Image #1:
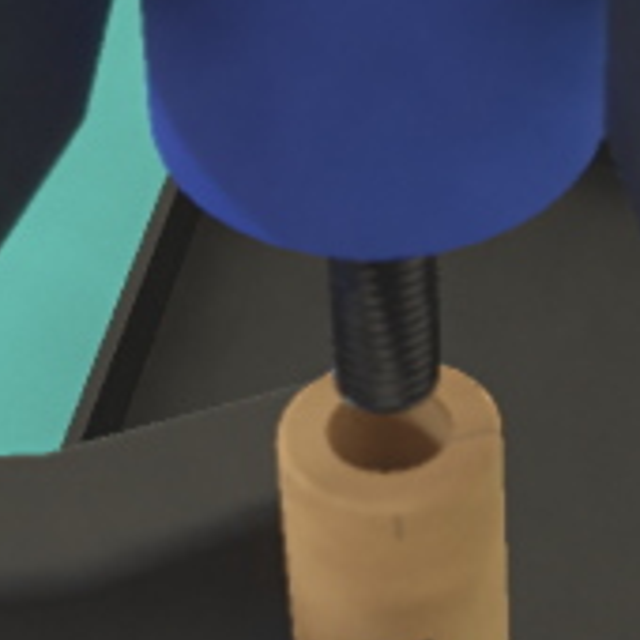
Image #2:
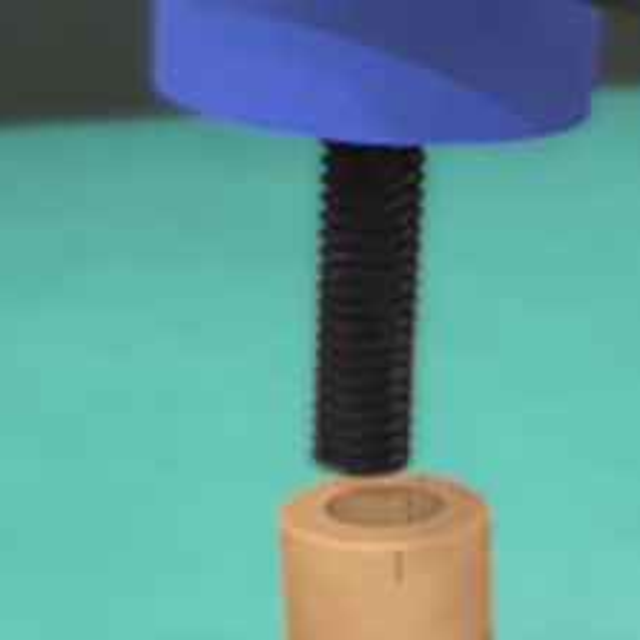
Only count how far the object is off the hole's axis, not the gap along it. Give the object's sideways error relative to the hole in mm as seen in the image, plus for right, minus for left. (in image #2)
-1.2 mm
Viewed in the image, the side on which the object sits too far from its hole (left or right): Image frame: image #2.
Left
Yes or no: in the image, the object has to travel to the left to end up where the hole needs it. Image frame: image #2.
No
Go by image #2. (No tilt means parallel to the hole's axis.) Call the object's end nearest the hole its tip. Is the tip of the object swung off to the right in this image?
No.
